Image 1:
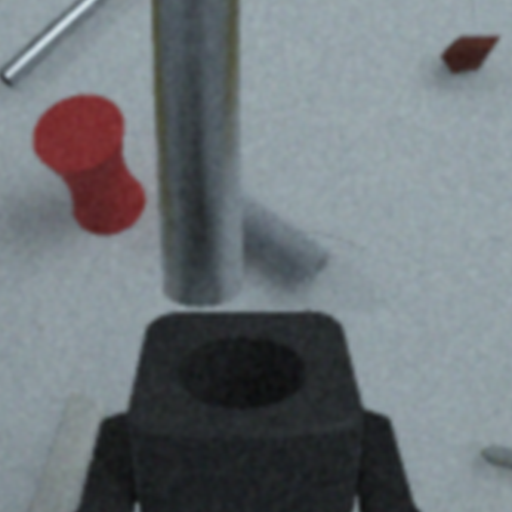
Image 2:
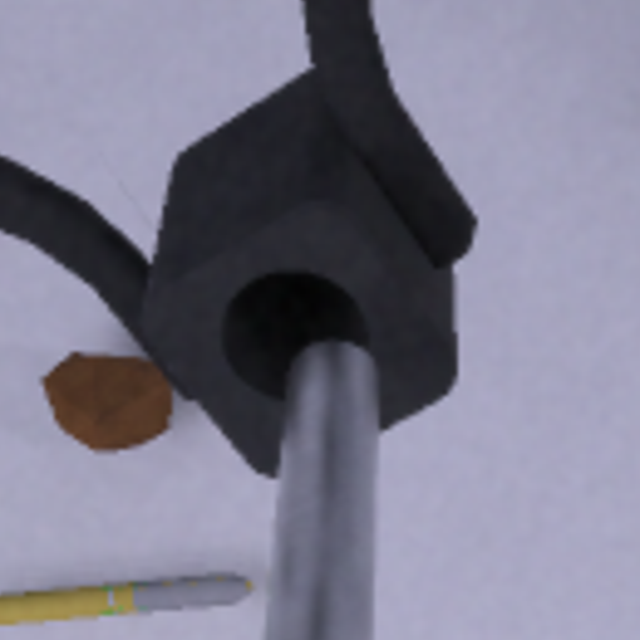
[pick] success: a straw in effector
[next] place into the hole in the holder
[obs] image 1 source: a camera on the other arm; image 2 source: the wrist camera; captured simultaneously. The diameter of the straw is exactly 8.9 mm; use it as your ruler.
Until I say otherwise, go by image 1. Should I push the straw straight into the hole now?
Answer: Not yet. Shift the straw 4.2 mm right. Then slide it straight in.
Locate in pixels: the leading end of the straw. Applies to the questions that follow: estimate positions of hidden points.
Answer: (202, 287)
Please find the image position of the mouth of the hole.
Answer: (241, 370)
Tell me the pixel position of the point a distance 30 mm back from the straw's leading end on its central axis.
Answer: (196, 17)
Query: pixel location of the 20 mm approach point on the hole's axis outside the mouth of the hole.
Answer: (239, 214)
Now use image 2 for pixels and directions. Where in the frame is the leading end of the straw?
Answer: (334, 381)
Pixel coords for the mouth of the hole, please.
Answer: (294, 337)
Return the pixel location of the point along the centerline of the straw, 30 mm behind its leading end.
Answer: (323, 564)
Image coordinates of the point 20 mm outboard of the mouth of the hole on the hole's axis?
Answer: (285, 445)
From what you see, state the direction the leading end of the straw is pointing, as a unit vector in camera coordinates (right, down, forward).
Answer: [0.00, -0.68, 0.73]
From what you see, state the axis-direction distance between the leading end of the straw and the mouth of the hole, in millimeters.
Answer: 10.5 mm
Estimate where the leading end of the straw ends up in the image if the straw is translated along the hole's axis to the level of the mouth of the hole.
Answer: (336, 327)
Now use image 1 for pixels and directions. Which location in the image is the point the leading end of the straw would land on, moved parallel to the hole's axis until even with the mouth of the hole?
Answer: (205, 364)
